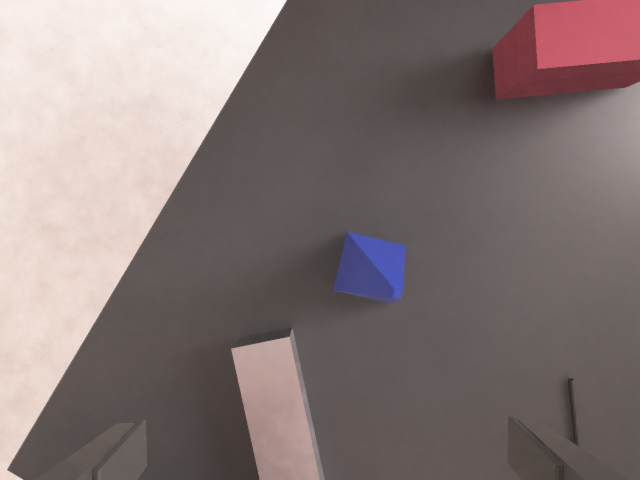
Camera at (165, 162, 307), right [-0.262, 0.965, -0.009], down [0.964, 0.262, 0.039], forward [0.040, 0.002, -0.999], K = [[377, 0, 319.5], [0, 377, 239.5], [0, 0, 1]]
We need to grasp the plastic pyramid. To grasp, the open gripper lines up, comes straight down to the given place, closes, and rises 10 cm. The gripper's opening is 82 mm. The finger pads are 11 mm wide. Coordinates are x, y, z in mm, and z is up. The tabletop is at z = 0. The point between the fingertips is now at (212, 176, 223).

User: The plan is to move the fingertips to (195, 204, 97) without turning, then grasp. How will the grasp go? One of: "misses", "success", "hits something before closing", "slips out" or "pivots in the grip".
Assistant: success

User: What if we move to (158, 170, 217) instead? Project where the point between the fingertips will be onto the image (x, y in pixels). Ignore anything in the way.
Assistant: (363, 206)

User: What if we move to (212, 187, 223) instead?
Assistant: (374, 453)

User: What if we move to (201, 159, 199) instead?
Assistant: (280, 343)
